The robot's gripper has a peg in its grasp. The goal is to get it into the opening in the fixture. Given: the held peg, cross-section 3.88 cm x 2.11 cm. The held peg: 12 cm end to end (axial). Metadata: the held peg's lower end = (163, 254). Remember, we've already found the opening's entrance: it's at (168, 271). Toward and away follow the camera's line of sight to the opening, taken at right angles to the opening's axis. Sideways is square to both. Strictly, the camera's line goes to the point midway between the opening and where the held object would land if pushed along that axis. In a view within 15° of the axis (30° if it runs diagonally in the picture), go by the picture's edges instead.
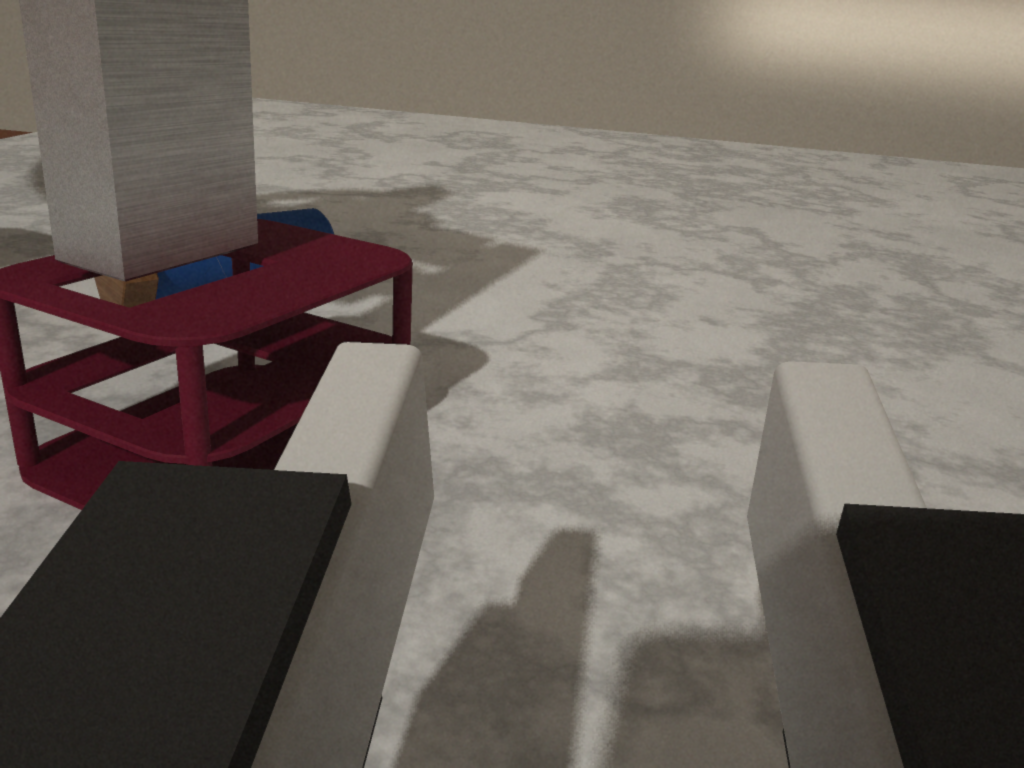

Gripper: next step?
It's lined up and straight, so push it straight in.
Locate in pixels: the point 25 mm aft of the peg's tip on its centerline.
(153, 142)
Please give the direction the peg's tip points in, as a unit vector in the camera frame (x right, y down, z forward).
[-0.08, 0.91, 0.41]
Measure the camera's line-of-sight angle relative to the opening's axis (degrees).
73
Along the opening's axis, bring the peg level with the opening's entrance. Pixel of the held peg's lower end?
(164, 269)
